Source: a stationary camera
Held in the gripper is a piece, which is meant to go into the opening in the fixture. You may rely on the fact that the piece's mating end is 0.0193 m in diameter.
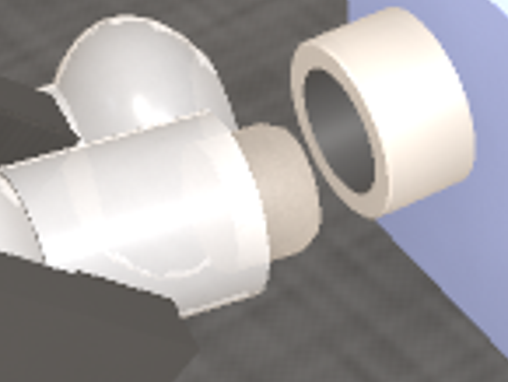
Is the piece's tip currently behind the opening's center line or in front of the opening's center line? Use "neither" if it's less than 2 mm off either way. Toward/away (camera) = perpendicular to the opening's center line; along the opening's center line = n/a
In front

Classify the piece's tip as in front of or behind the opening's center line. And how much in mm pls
In front, 3.0 mm

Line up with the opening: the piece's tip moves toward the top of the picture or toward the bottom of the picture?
Up

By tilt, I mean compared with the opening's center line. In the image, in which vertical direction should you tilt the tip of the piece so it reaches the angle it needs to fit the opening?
Up

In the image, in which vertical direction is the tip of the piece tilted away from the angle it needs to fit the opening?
Down
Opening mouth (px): (338, 131)
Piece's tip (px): (294, 183)
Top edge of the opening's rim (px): (311, 69)
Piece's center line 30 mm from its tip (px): (99, 241)
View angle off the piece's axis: 70 deg
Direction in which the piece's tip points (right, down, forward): [0.87, -0.28, 0.42]
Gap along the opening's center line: 10.7 mm
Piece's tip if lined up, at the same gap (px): (275, 158)
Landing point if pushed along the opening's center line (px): (357, 155)
